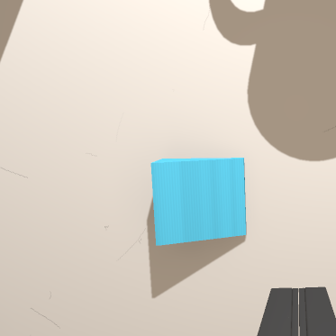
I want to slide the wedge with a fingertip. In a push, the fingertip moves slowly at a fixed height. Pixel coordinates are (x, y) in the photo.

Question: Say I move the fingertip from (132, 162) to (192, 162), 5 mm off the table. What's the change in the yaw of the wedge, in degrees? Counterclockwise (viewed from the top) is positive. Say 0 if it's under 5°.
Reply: -48
